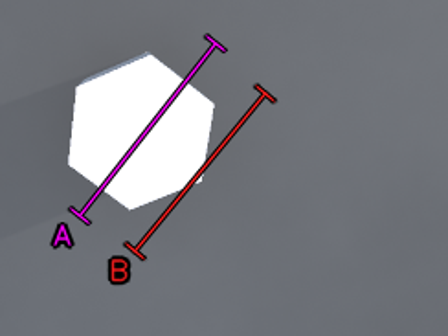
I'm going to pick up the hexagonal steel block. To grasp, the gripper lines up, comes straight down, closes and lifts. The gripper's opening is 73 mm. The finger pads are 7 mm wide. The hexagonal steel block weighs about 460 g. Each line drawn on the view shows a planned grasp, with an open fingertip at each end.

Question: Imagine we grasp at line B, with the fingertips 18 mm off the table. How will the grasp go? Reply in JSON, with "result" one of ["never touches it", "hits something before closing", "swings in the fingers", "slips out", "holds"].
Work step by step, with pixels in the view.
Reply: Open fingertips: [134, 251] and [265, 93]
Way in: clear.
The fingers overlap it by 16 mm from their tips.
They meet a corner or a slope.
That's too steep for friction to hold.
Answer: {"result": "slips out"}
